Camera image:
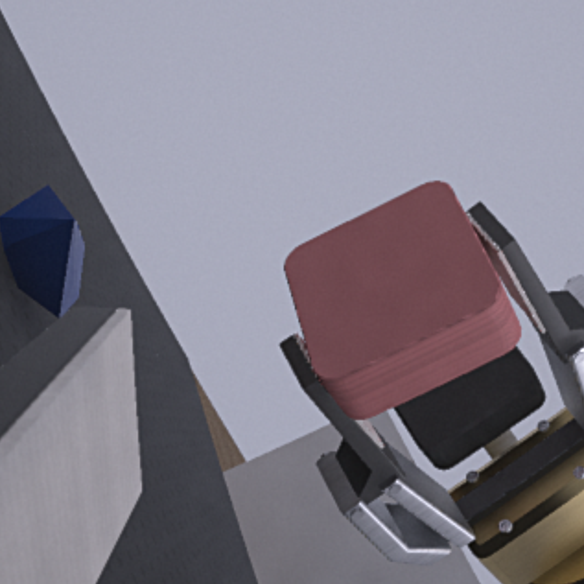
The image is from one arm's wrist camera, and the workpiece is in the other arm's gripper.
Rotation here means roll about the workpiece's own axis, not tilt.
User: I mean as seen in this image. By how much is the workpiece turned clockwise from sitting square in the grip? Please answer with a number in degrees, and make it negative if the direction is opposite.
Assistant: 10
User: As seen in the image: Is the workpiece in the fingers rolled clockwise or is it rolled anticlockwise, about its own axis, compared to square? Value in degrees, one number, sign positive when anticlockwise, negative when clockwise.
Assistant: -10
